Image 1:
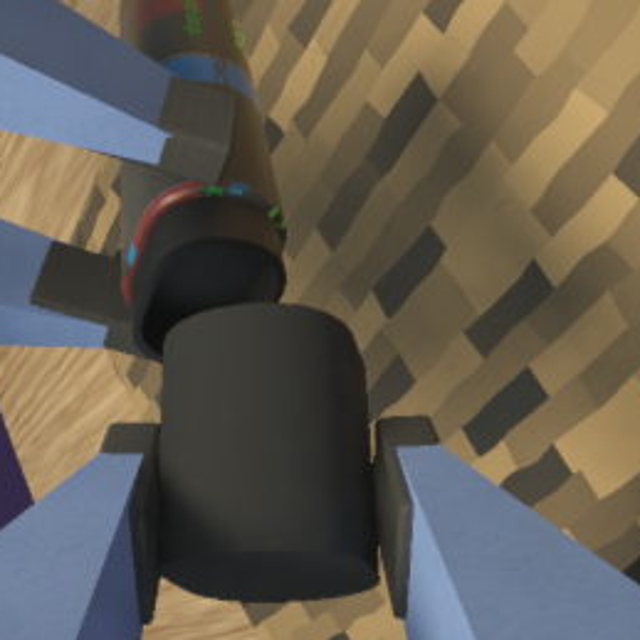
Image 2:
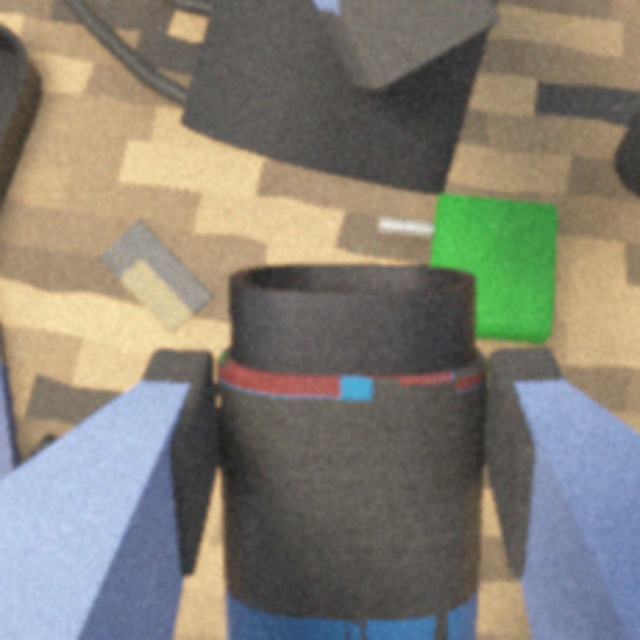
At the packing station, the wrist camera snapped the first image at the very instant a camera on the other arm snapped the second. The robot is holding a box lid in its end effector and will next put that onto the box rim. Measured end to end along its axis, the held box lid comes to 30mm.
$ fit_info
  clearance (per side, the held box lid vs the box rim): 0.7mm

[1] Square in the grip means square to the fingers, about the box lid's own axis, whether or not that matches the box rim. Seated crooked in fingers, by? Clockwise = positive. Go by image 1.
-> -13°
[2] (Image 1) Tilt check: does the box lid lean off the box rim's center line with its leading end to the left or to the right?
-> right
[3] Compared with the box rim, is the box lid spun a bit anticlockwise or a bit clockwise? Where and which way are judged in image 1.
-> anticlockwise
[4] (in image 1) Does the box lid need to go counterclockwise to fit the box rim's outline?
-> No
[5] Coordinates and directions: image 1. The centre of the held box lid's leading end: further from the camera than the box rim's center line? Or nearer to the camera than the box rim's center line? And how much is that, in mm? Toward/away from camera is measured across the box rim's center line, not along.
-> 2.0 mm nearer
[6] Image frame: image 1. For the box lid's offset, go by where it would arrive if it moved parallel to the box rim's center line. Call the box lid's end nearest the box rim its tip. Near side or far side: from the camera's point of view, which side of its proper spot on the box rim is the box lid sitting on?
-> Near side
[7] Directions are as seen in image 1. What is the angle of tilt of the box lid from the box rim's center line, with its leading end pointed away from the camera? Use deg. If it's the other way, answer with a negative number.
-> -14
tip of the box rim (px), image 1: (208, 308)
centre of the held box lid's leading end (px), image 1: (268, 360)
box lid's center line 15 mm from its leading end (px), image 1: (270, 467)
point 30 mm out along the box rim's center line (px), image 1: (228, 484)
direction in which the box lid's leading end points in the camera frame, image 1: [0.00, -0.82, 0.58]
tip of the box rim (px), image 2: (352, 277)
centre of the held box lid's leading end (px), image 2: (313, 159)
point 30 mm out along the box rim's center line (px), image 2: (353, 9)
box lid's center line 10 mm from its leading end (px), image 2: (336, 77)
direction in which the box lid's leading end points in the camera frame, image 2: [-0.27, 0.96, 0.00]
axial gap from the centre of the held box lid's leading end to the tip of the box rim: 12.9 mm
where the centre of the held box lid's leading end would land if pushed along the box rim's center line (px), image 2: (313, 268)
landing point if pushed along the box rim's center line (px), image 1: (256, 291)
